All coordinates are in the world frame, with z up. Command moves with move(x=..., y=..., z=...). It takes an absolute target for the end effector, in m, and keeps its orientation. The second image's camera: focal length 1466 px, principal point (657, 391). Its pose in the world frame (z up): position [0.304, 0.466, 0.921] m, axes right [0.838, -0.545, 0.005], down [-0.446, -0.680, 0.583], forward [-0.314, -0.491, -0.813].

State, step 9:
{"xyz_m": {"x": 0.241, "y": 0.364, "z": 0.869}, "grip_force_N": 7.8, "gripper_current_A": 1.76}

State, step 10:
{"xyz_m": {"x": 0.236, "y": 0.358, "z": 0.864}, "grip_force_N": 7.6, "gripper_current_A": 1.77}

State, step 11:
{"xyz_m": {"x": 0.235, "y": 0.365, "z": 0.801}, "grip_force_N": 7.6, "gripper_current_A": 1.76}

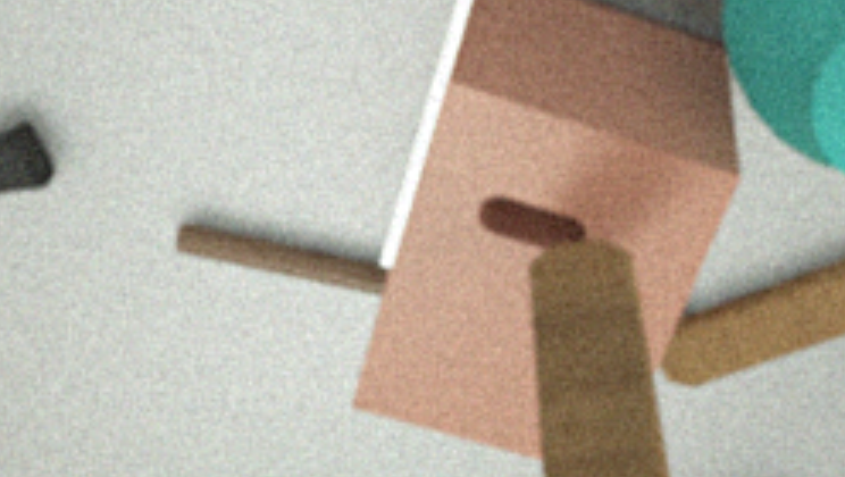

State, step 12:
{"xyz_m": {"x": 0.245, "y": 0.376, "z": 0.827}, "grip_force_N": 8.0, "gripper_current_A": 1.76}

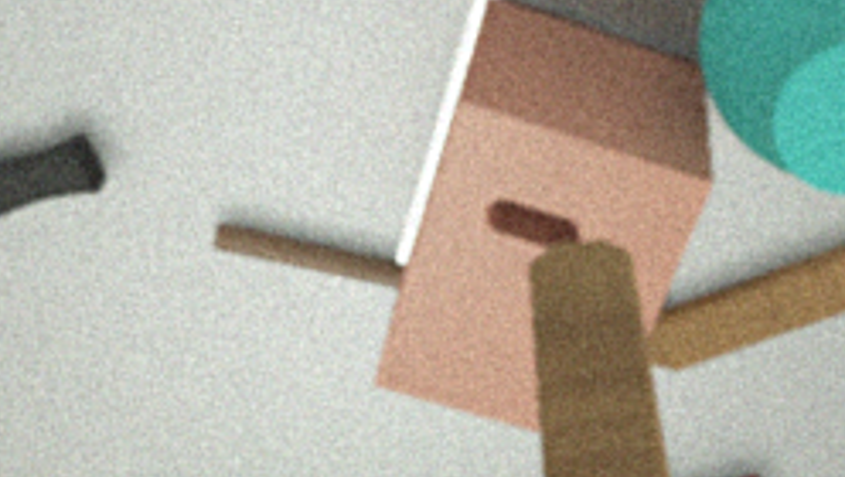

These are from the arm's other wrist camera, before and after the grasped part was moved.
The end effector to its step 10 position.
move(x=0.236, y=0.358, z=0.864)
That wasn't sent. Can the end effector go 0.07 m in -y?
move(x=0.245, y=0.306, z=0.827)
